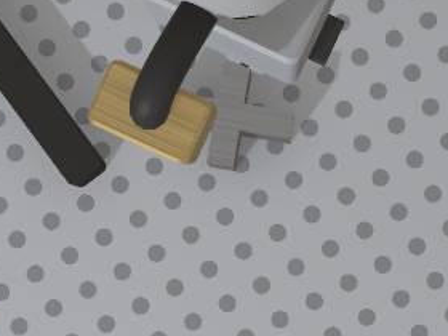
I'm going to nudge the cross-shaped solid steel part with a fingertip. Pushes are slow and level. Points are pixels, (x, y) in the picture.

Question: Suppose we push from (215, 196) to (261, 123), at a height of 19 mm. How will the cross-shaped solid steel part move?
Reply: It slides, and turns counterclockwise by about 25° (seen from above).
